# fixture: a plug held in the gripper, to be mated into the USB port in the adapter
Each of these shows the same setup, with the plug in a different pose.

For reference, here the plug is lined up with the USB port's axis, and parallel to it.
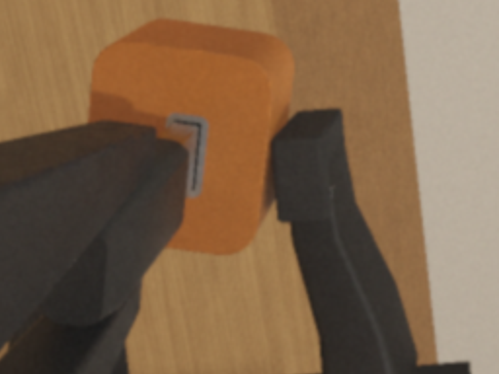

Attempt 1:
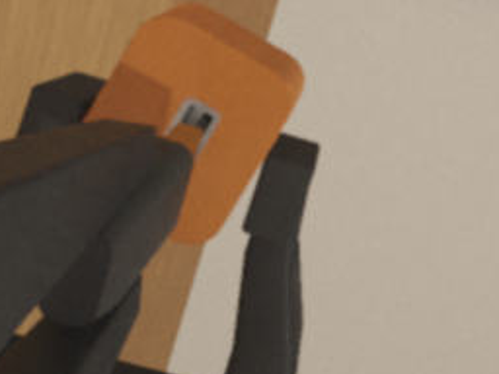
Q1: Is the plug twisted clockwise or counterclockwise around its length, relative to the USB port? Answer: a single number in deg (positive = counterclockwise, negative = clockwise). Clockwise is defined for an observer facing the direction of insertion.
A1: 14
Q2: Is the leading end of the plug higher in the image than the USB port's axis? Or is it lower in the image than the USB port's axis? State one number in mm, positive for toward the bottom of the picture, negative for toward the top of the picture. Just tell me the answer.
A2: 1.0
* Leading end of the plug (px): (182, 157)
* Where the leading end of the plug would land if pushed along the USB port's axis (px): (193, 144)
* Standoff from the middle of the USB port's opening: 8.1 mm

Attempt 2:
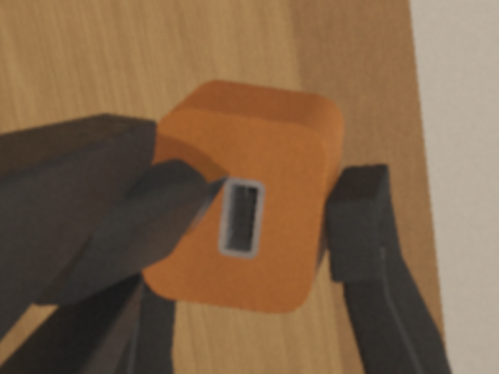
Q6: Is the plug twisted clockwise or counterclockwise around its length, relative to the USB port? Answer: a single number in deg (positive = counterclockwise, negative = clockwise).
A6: -24
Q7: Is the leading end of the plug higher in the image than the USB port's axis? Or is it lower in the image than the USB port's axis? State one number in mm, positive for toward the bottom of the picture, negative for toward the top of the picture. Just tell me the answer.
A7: -6.1
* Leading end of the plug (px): (202, 195)
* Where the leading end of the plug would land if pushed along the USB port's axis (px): (210, 185)
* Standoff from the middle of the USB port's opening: 4.7 mm

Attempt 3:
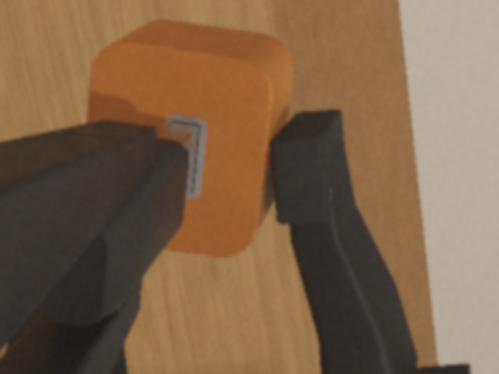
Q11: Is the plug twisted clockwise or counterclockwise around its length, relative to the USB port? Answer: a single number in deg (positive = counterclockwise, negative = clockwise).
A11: 0
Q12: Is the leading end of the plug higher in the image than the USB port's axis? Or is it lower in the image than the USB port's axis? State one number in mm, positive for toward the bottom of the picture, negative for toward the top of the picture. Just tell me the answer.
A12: 0.0
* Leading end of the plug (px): (182, 157)
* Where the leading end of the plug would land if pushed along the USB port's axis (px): (182, 157)
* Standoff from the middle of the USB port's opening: 0.4 mm
